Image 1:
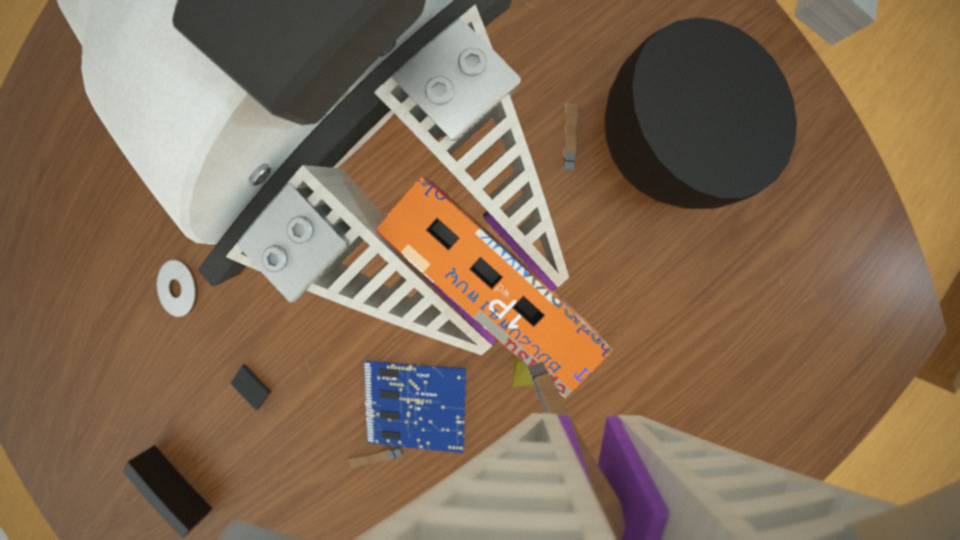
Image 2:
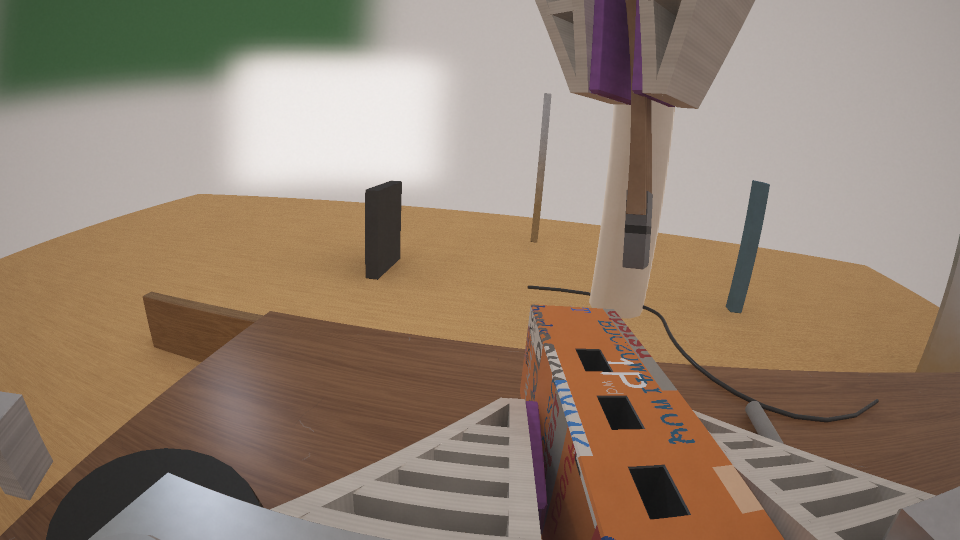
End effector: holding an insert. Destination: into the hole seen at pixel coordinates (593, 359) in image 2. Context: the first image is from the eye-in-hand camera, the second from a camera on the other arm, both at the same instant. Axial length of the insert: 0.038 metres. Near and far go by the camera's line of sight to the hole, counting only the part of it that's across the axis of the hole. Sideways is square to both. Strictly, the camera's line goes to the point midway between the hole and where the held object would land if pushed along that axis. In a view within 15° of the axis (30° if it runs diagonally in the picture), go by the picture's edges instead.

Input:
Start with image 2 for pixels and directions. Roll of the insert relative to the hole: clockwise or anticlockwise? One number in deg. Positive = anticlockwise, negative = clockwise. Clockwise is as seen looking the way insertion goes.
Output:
-29
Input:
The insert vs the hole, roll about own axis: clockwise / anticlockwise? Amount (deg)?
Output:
clockwise, 29°
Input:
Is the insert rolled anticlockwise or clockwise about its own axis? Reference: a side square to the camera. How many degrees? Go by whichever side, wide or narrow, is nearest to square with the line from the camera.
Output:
clockwise, 8°
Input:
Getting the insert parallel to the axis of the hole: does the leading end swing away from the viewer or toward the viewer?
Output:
away
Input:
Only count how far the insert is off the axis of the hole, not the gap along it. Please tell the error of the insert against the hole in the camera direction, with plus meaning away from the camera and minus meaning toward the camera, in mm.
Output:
+9.2 mm
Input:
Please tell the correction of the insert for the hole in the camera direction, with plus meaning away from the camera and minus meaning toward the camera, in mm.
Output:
-9.2 mm
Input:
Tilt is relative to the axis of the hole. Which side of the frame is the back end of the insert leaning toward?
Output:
Left
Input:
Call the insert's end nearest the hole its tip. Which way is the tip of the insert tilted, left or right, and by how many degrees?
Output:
Right, 5 degrees
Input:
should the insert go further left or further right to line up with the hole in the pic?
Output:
further left
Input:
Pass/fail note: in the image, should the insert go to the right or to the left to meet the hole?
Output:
To the left
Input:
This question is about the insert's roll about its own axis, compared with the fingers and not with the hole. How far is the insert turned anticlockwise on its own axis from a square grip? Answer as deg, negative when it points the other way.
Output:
22
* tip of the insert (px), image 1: (538, 376)
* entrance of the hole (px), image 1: (528, 311)
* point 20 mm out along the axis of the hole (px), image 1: (538, 341)
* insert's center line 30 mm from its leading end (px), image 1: (590, 479)
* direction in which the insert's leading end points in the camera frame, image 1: [-0.09, -0.20, 0.98]
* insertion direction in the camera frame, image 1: [0.04, -0.13, 0.99]
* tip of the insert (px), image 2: (635, 266)
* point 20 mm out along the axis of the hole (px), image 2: (619, 191)
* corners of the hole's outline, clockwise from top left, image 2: (576, 348), (599, 349), (611, 371), (586, 370)
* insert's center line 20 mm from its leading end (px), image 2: (641, 116)
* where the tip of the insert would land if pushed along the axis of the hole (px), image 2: (623, 336)
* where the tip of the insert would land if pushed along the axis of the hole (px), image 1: (534, 357)
